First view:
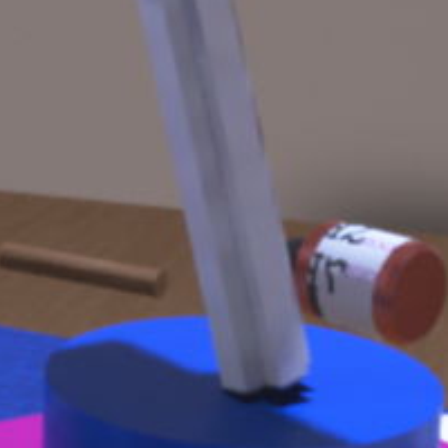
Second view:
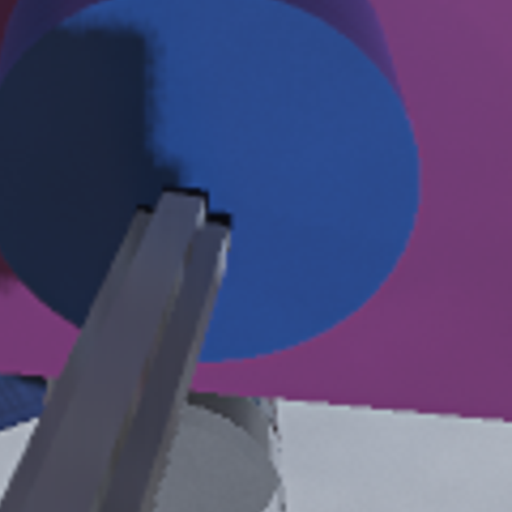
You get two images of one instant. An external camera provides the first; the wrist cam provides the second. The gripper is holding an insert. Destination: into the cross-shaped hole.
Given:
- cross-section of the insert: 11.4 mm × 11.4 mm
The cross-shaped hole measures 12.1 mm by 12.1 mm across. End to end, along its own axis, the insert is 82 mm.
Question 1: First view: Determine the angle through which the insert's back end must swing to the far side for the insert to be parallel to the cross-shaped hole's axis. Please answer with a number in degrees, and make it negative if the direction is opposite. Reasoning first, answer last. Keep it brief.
If it were straight, the insert would be seen about 71° from end-on
It's seen about 74° from end-on
Its back end leans 74 - 71 = 3° to the far side, so its tip points to the near side
=> -3
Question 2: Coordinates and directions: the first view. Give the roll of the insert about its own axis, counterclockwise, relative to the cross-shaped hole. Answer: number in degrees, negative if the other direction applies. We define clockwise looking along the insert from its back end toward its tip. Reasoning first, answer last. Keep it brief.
Across its tip, its midline runs from (240, 392) to (295, 368)
Matched to the cross-shaped hole, that would run from (239, 392) to (296, 368)
So it's rolled about 1° counterclockwise
=> 1
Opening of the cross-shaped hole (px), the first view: (267, 390)
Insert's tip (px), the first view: (268, 380)
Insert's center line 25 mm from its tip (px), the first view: (229, 200)
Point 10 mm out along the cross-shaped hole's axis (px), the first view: (272, 318)
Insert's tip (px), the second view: (182, 235)
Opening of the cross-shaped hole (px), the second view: (182, 228)
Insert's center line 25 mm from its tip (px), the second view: (143, 336)
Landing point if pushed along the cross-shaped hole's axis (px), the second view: (182, 228)
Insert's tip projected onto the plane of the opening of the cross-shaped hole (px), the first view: (267, 390)
